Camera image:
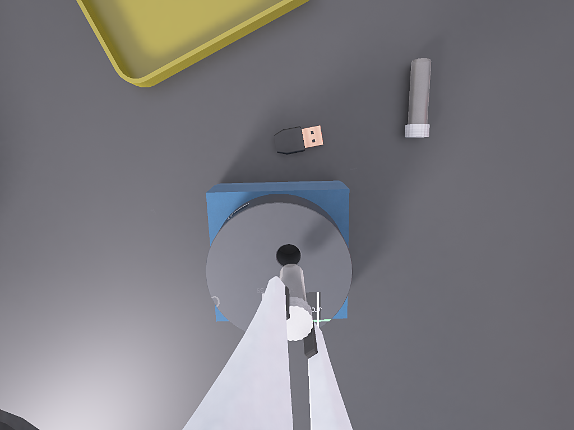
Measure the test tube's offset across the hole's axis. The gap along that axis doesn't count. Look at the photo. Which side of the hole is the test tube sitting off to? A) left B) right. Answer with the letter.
B
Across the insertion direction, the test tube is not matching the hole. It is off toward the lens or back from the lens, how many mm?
Back from the lens, 5.2 mm.
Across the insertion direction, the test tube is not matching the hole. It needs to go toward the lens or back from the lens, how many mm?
Toward the lens, 5.2 mm.
